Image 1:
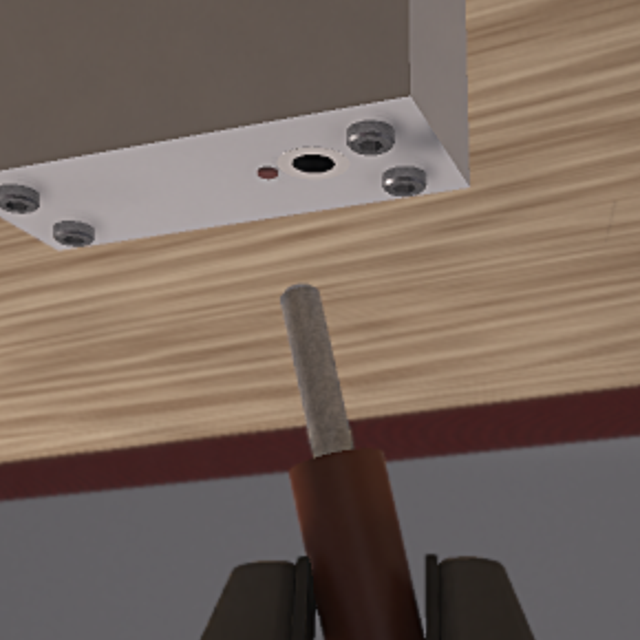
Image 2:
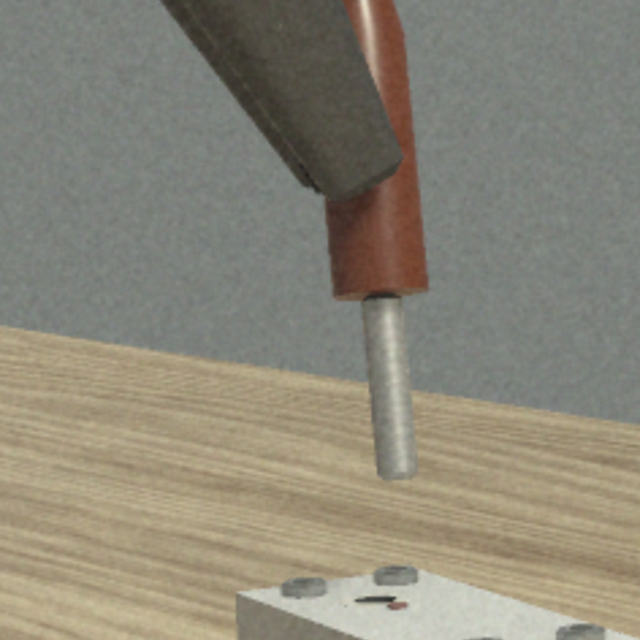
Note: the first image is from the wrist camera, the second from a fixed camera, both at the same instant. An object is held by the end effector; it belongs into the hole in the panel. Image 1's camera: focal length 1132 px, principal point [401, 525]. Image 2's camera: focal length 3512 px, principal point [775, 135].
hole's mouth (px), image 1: [313, 163]
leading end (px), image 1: [298, 289]
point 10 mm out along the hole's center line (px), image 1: [314, 261]
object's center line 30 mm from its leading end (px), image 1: [362, 585]
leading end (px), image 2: [398, 479]
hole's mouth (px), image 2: [375, 600]
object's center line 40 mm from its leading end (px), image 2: [360, 71]
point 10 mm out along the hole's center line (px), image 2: [371, 497]
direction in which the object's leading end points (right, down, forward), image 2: [0.11, 0.99, -0.13]
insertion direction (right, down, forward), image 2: [0.03, 1.00, 0.06]
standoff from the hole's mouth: 12 mm
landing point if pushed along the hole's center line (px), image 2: [402, 601]
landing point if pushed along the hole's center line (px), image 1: [297, 174]
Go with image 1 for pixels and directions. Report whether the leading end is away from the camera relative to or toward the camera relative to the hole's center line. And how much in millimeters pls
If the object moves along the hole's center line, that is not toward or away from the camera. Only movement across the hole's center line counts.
away, 3 mm
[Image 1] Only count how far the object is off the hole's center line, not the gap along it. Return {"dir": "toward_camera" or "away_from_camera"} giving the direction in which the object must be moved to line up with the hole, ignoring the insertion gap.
{"dir": "toward_camera"}
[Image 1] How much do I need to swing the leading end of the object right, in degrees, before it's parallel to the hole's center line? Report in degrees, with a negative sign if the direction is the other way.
11
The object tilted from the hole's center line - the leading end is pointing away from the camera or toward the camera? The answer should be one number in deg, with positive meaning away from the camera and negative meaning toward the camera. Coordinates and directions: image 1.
3
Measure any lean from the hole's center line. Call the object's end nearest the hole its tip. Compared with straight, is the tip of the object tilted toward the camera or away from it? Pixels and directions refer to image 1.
The tip is tilted 3° away from the camera.
